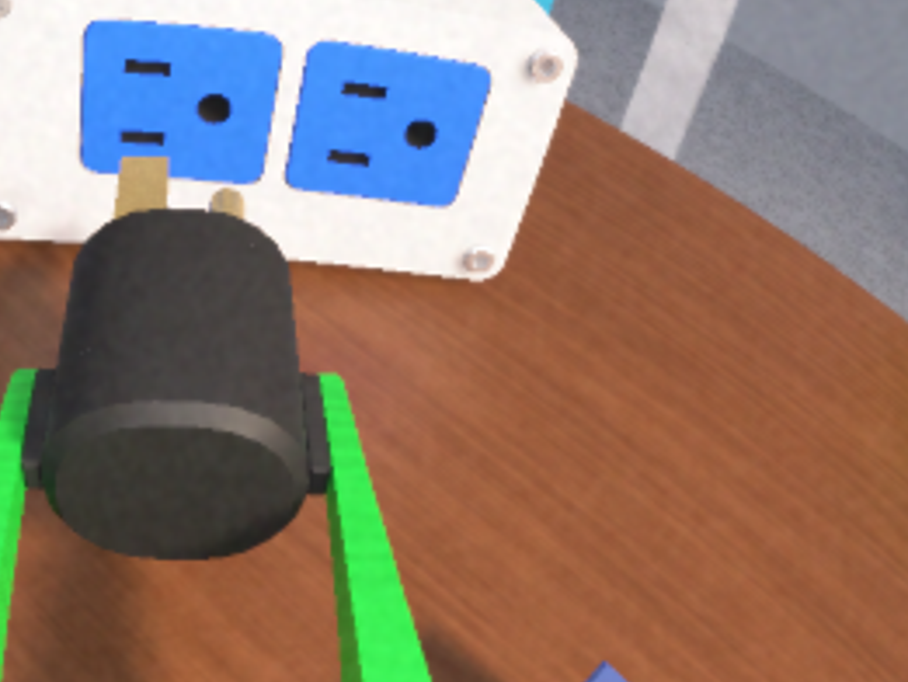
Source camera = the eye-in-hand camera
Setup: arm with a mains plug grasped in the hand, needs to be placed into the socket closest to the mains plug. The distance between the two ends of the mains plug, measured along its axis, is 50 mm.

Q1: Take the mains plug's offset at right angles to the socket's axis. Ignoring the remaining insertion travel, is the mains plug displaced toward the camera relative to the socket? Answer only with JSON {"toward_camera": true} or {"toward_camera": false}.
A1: {"toward_camera": false}

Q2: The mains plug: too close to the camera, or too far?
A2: Too far

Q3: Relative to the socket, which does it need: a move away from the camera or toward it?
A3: toward

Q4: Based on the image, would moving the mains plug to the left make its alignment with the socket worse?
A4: No

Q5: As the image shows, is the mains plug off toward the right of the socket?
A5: Yes

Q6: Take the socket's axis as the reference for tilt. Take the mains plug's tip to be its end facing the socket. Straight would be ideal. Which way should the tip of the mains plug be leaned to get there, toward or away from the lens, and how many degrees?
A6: Away from the lens, 3°

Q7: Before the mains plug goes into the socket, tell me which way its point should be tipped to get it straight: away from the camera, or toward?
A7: Away

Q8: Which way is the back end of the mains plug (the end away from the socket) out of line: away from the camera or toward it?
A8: Away from the camera

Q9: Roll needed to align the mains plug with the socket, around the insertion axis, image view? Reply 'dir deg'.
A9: cw 4
